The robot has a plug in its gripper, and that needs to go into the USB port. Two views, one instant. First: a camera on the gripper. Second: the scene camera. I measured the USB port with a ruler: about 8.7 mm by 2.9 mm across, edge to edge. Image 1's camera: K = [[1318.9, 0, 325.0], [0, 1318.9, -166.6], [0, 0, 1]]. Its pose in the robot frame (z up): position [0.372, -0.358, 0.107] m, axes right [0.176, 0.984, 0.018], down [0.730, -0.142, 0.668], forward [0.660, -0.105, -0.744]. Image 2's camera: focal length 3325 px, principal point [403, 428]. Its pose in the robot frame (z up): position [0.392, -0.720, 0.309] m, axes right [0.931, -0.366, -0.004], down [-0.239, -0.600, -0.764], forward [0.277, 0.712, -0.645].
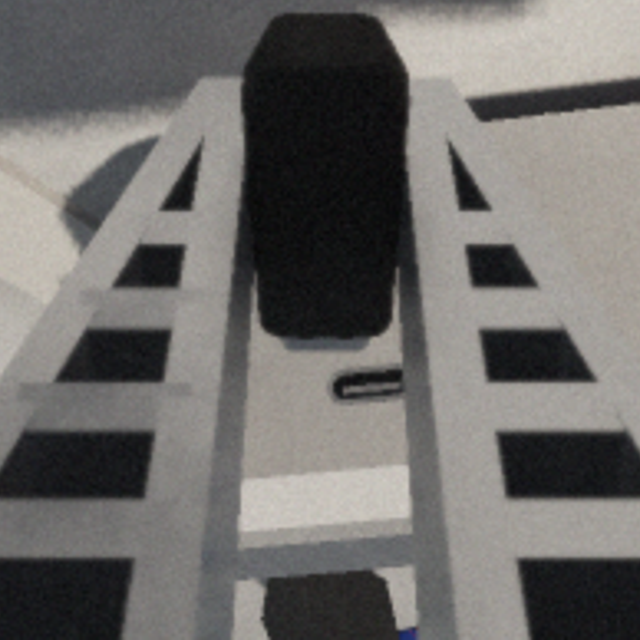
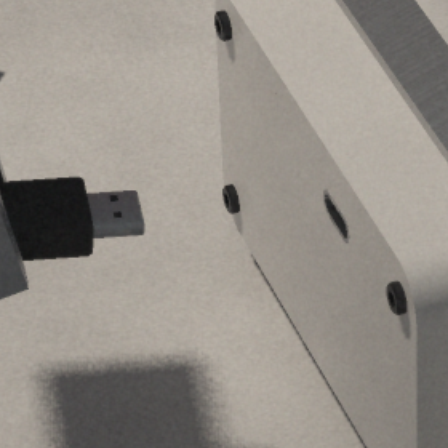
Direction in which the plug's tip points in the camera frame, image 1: [0.00, 0.70, 0.72]
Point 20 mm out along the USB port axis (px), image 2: [196, 249]
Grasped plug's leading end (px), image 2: [140, 212]
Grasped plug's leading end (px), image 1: [325, 339]
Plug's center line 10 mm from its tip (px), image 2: [65, 217]

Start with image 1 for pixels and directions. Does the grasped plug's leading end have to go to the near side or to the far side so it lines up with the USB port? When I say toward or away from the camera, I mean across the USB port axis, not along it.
Far side

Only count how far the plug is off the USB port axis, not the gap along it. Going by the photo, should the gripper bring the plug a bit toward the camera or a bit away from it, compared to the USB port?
A bit away from the camera, 8.0 mm.
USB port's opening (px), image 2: [336, 216]
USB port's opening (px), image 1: [371, 384]
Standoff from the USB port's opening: 27.6 mm
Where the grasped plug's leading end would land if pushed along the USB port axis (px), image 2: [336, 167]
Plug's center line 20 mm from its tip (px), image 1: [325, 236]
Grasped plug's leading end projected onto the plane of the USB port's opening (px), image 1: [370, 462]

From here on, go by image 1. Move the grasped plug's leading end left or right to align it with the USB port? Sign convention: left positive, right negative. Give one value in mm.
-2.8

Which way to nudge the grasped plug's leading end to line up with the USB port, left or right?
Right

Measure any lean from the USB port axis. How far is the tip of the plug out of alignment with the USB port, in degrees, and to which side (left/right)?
9 degrees, left

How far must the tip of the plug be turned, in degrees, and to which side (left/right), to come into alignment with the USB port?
9 degrees, right

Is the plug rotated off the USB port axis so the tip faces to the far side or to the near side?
Far side

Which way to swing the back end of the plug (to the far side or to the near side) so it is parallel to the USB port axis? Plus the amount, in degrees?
7° to the far side
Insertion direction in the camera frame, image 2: [0.93, -0.24, 0.28]
